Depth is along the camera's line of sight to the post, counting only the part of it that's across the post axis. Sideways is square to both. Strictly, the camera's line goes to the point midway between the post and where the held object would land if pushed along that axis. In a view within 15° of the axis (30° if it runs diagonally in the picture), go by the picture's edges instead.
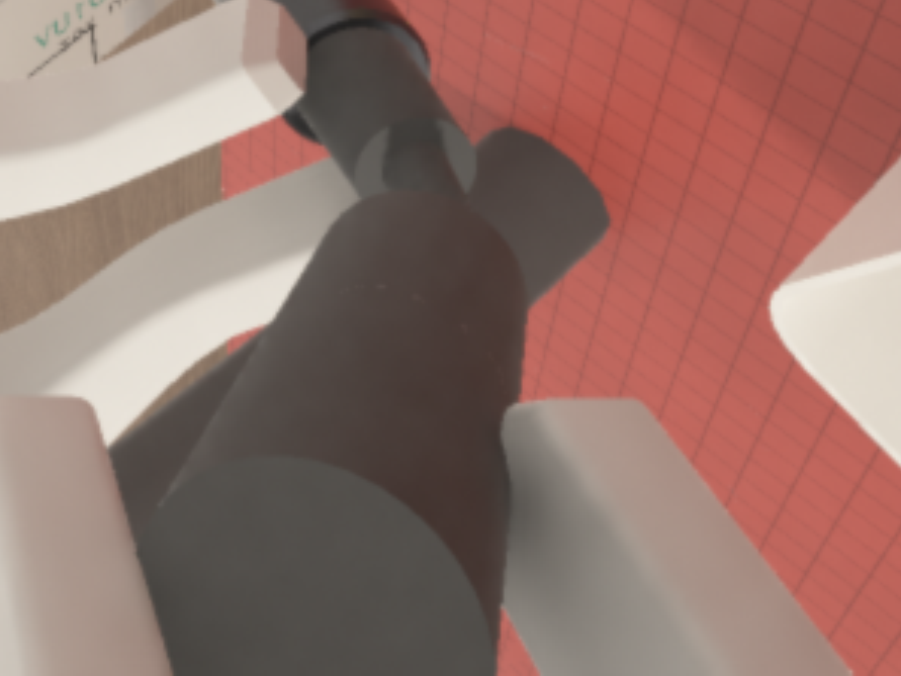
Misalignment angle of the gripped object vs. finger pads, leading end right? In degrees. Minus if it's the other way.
26
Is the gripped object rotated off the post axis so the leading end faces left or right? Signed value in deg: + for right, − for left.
11
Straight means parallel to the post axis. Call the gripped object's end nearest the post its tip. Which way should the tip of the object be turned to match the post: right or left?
Left
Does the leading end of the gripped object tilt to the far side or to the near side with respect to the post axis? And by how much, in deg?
Far side, 31°
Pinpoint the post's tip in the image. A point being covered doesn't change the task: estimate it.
[463, 240]
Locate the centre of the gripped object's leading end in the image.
[418, 290]
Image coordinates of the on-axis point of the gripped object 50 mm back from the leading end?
[319, 587]
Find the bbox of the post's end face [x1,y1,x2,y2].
[442, 222, 485, 259]
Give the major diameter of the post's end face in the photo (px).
45 px
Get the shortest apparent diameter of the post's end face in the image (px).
36 px
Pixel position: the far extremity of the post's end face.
[473, 256]
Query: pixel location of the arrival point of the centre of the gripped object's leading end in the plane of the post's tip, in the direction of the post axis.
[388, 242]
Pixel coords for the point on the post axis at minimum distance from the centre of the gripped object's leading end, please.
[496, 288]
